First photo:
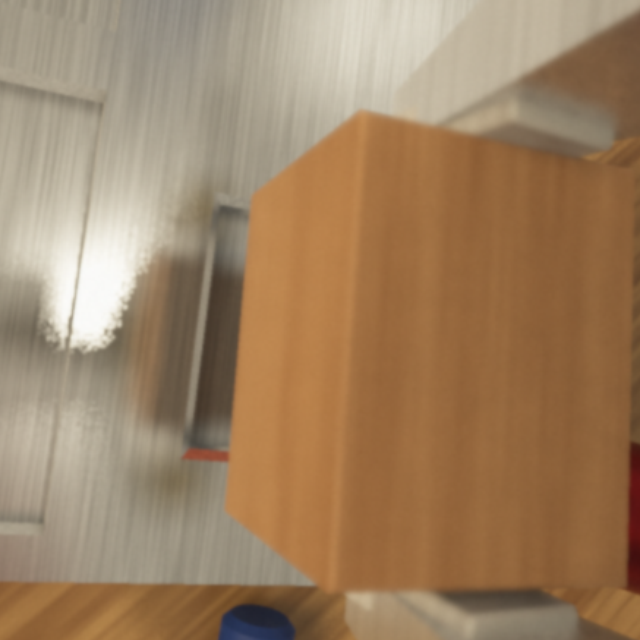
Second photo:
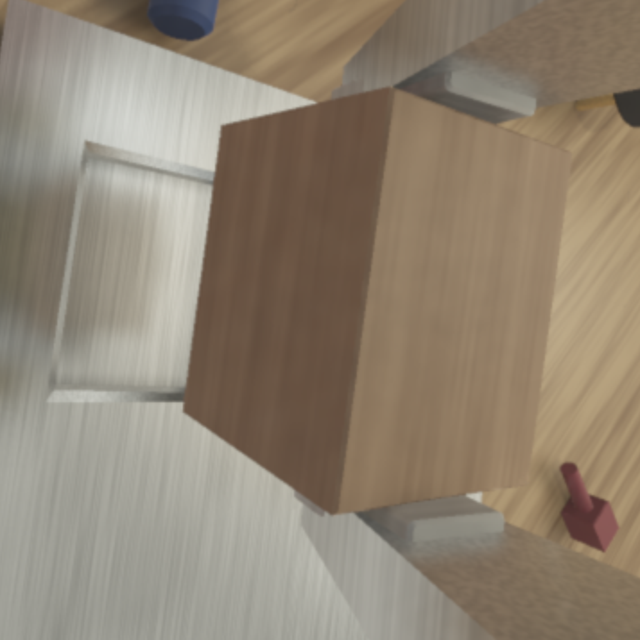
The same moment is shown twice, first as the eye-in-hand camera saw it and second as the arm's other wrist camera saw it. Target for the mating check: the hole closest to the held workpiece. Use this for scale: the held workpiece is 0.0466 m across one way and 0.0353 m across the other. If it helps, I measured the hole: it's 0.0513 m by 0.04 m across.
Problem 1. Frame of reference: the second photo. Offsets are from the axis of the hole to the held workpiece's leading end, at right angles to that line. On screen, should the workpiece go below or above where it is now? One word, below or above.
below

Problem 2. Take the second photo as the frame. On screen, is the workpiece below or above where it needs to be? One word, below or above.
above

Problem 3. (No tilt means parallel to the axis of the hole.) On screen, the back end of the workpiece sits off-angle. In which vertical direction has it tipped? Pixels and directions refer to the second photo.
Down

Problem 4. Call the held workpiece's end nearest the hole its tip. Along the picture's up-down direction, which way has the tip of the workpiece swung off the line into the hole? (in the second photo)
Upward

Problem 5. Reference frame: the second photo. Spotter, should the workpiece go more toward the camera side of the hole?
Yes
